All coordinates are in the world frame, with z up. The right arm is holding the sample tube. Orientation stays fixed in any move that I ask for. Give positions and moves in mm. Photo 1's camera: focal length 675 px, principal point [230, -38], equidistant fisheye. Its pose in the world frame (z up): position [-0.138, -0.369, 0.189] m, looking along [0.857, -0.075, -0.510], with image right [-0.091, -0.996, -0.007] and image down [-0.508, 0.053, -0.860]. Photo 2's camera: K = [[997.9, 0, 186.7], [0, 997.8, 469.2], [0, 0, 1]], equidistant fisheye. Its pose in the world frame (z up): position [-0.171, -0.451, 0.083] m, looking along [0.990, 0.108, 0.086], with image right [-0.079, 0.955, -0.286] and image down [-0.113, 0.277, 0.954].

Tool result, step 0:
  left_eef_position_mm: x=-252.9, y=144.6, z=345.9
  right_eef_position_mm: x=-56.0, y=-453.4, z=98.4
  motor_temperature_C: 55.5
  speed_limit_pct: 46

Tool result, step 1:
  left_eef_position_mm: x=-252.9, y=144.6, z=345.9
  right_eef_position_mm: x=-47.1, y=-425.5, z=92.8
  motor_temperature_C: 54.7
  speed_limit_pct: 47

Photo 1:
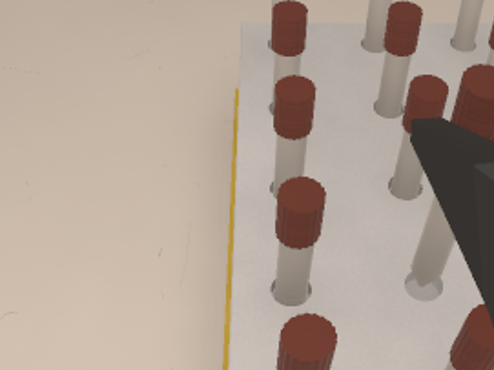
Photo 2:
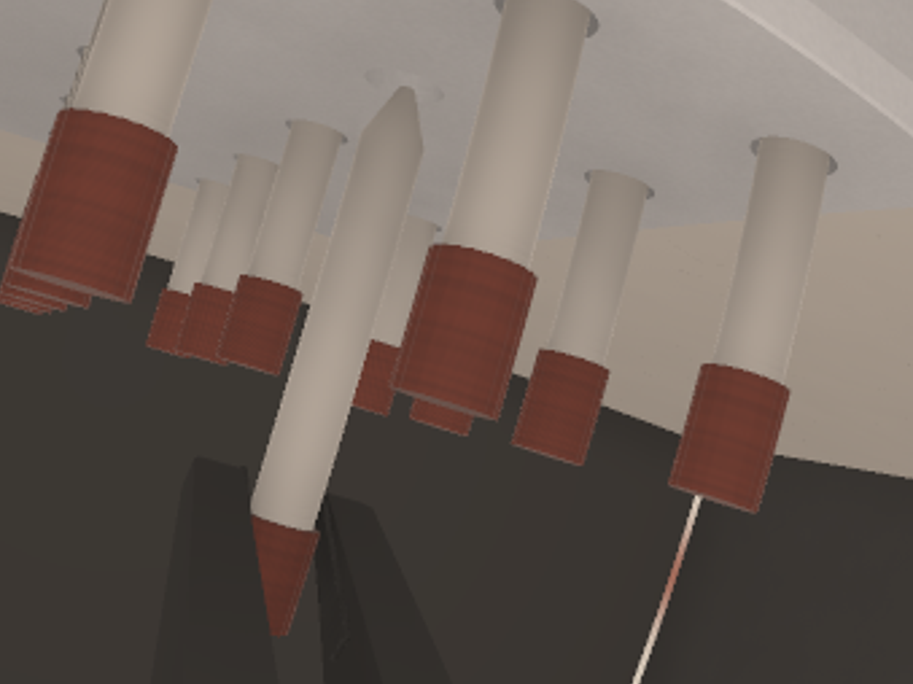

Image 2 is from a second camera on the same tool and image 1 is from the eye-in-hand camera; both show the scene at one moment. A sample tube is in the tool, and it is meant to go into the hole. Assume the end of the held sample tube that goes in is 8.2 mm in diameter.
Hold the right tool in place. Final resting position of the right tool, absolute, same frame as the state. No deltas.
x=-47.1, y=-425.5, z=92.8
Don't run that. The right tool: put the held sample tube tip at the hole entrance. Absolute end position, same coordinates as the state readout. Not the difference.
x=-47.5, y=-426.1, z=92.7
